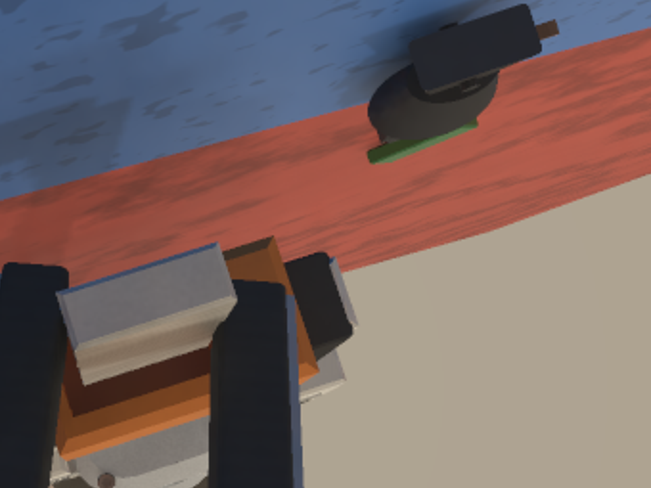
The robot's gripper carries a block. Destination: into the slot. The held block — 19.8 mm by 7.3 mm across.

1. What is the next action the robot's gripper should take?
It's lined up and straight, so push it straight in.

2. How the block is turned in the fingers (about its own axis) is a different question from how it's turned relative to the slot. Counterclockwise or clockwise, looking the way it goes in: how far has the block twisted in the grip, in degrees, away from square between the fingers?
counterclockwise, 22.2 degrees

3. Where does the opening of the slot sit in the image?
(136, 354)

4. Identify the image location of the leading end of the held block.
(138, 343)

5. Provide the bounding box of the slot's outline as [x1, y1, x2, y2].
[48, 292, 224, 417]

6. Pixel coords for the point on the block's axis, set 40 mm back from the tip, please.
(145, 305)

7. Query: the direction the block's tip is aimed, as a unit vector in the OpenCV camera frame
[-0.04, 0.08, 1.00]

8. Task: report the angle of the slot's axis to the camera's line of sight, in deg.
6.7°

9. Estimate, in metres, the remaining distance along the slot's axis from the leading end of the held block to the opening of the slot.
Can't tell exactly from nearly end-on: probably 0.0000 to 0.0150 m. A look from the side would settle it.

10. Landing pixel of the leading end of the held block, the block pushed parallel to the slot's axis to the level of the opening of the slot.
(137, 350)
